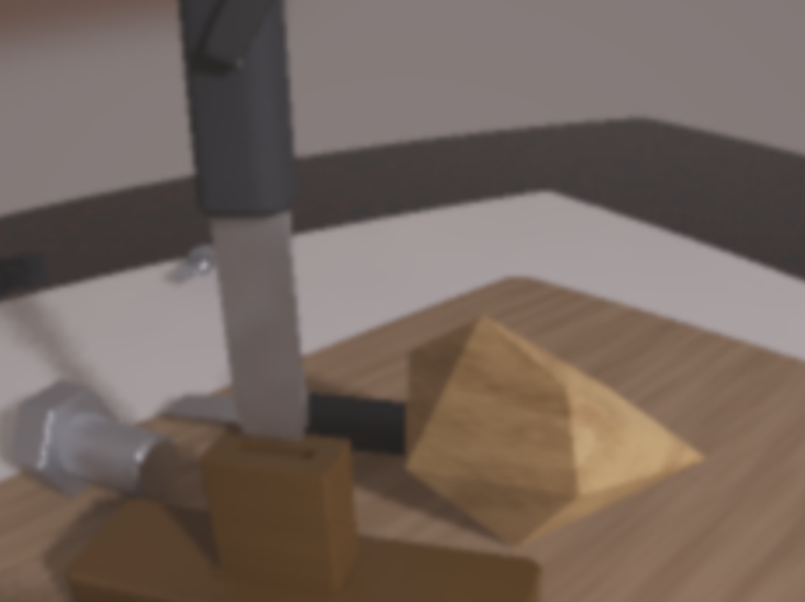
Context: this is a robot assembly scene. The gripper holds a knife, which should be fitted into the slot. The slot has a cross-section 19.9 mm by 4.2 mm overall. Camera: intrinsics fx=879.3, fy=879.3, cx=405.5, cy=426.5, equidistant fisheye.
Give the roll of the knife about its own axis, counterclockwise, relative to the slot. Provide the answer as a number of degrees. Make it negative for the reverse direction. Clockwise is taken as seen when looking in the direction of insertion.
0.0
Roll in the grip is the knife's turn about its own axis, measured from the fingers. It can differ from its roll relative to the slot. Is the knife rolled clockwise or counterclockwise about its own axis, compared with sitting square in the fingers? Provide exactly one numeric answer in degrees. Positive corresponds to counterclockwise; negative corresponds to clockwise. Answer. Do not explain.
-26.6
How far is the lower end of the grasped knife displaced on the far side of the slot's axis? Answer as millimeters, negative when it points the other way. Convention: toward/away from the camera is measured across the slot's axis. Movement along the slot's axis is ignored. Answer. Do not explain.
-0.1
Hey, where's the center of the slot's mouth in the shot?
[274, 449]
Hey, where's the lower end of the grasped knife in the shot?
[273, 436]
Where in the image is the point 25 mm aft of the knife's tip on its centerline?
[261, 334]
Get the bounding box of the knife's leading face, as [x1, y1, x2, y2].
[243, 432, 304, 441]
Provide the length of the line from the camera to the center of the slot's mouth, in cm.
20.2 cm
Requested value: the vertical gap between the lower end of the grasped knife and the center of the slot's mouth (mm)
3.5
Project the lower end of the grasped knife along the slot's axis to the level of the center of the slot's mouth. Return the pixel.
[275, 449]
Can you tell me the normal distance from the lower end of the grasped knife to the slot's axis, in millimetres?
0.3
